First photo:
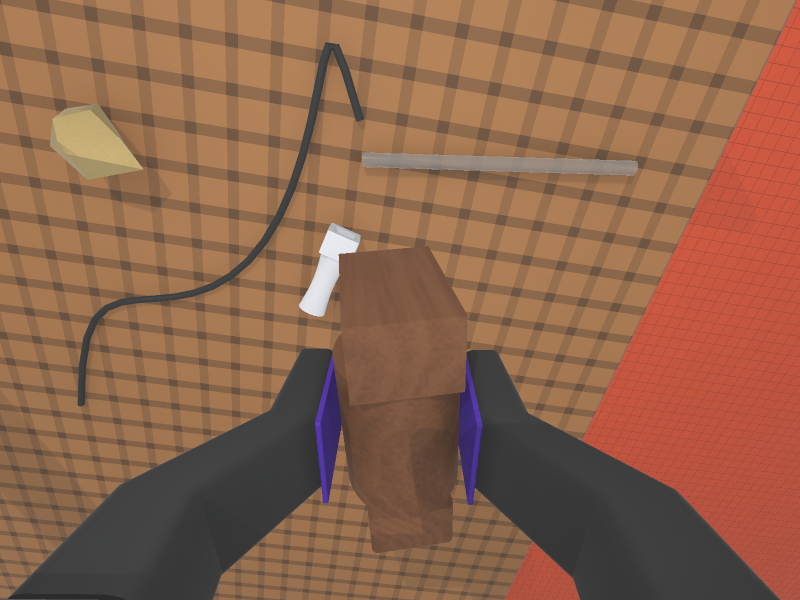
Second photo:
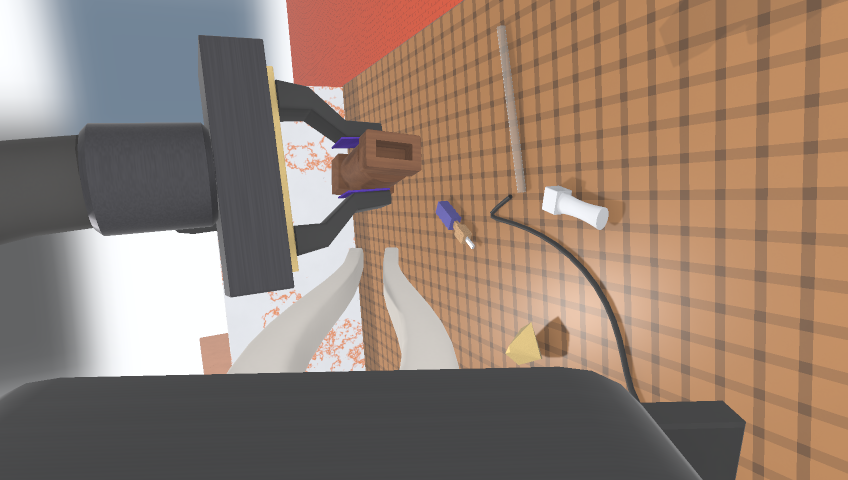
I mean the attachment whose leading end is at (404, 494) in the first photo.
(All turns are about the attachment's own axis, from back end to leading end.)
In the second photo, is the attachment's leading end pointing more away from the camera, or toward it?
toward
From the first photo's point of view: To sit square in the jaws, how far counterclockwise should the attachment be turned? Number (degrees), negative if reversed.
-8
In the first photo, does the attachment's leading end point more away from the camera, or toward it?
away
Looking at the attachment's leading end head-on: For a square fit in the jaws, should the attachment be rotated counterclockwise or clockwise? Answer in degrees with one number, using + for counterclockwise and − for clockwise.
8
